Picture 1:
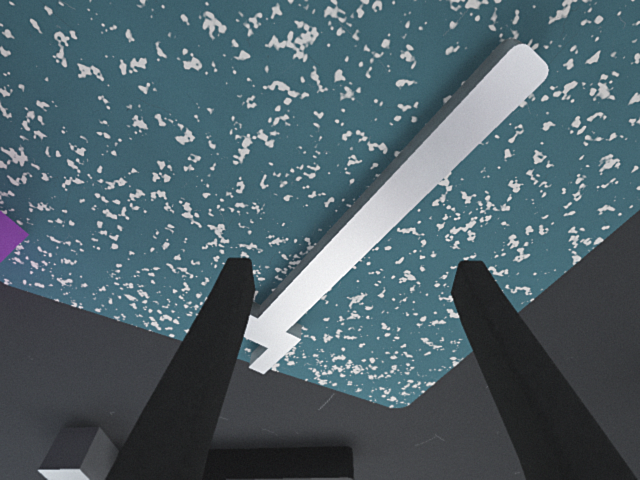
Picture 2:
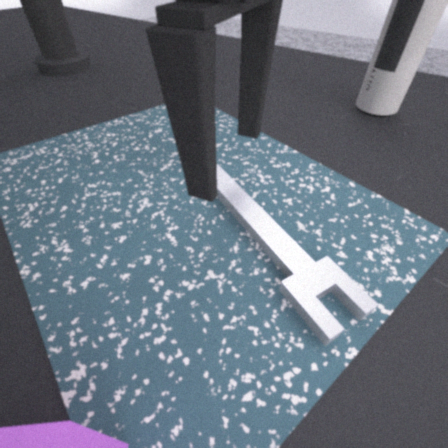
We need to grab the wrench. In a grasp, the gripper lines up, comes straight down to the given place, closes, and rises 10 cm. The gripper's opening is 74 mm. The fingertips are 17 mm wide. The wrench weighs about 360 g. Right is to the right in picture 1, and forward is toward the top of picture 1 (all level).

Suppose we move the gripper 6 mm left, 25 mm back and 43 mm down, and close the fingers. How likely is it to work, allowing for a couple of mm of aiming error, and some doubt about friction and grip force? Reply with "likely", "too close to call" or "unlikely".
too close to call

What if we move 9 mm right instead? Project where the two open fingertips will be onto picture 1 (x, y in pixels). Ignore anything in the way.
[278, 276] and [480, 278]

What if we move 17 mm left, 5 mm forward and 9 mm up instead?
[199, 281] and [413, 284]

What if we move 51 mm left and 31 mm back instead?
[140, 329] and [316, 331]

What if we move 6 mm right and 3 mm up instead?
[267, 281] and [471, 283]
